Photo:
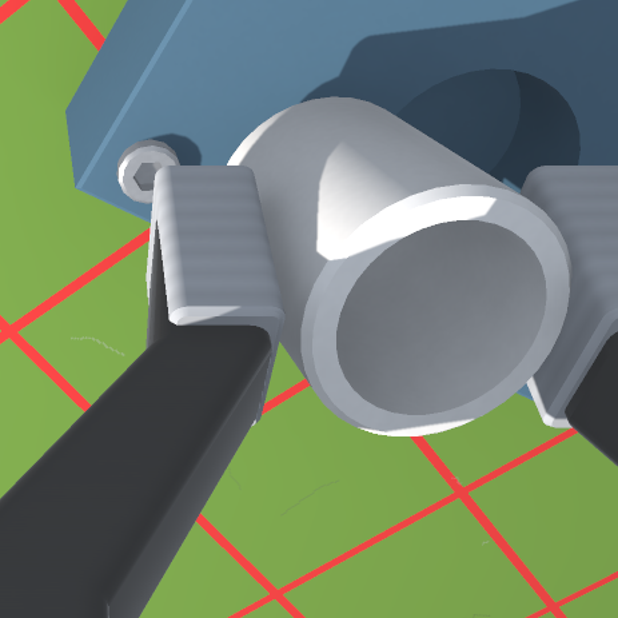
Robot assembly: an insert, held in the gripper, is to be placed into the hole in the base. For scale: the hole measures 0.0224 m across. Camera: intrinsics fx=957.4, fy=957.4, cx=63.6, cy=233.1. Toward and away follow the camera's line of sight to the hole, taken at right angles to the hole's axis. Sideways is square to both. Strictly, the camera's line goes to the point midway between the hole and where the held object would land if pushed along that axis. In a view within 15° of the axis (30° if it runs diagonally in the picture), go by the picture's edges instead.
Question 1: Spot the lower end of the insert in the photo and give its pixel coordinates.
(320, 204)

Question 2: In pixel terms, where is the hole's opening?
(471, 172)

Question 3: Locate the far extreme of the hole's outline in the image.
(523, 240)

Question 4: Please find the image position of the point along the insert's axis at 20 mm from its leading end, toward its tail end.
(414, 295)

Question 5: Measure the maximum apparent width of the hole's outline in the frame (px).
229 px

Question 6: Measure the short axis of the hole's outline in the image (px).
179 px

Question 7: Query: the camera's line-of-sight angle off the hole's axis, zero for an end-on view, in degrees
35.2 deg

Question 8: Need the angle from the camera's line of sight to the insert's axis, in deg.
31.8 deg

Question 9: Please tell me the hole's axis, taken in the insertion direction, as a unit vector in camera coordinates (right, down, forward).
[-0.04, -0.48, 0.88]

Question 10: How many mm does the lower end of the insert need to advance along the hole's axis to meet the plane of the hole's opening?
4.1 mm

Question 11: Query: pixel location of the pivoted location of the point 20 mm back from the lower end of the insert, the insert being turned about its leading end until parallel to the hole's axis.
(388, 314)

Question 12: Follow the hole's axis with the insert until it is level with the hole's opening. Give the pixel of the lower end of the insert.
(309, 186)

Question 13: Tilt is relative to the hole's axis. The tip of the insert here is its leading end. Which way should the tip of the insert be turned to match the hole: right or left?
Right

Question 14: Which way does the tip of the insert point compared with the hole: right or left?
Left
